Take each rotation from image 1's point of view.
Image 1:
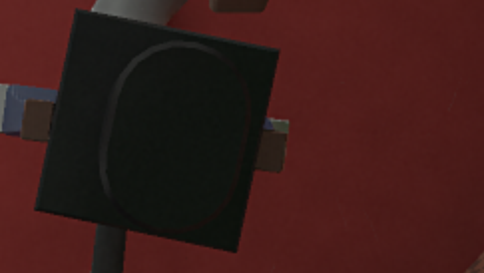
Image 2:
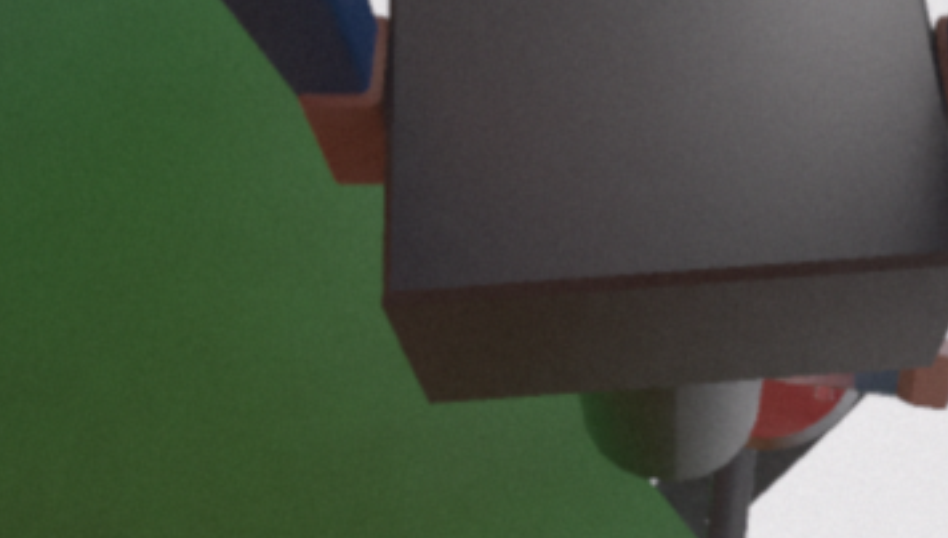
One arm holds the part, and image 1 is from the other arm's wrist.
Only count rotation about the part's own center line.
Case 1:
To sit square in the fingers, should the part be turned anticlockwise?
yes
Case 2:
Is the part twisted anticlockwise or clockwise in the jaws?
clockwise
